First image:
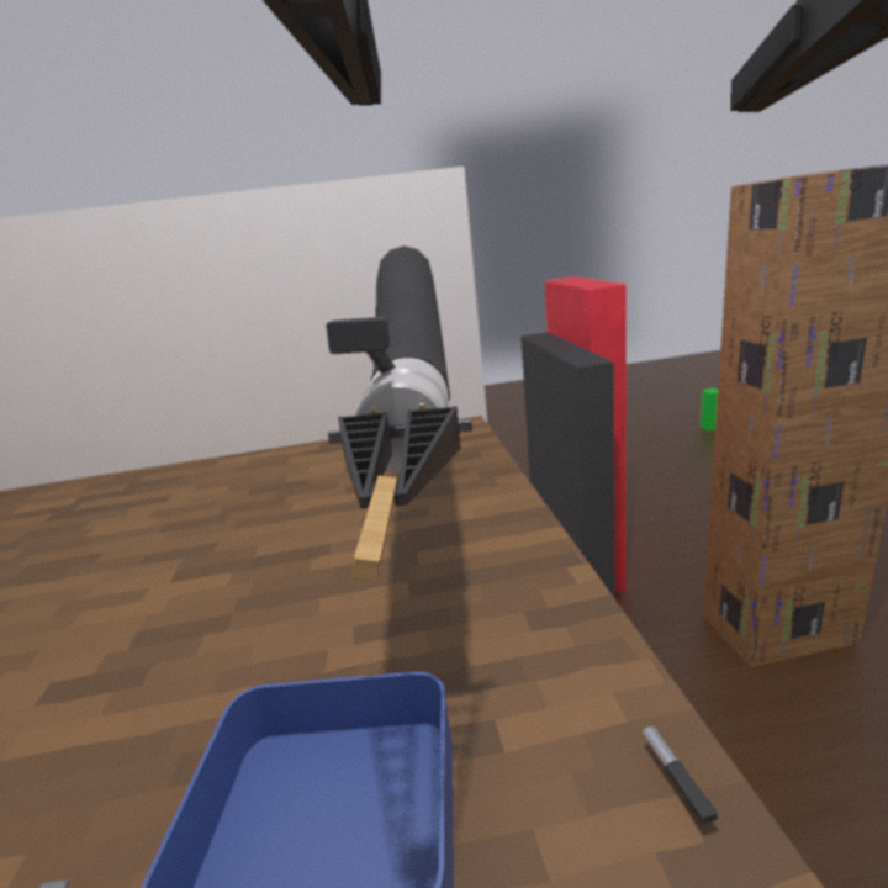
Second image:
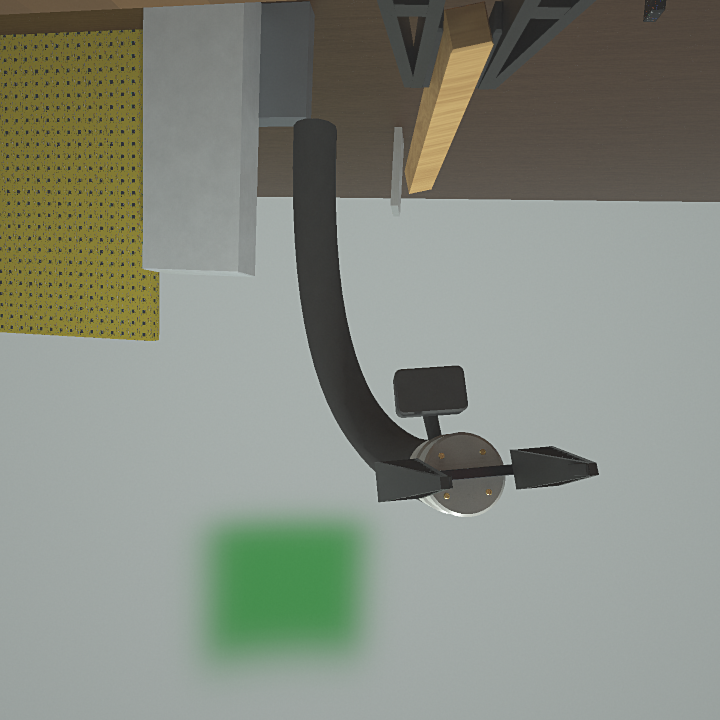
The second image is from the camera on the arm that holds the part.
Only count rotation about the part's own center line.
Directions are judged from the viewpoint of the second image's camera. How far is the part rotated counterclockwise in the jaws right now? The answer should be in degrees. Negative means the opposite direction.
13
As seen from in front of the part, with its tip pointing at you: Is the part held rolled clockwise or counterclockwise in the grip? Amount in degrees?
Clockwise, 13°
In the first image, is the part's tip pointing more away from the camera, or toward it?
Toward
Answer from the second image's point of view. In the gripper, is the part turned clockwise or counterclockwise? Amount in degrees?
Counterclockwise, 13°
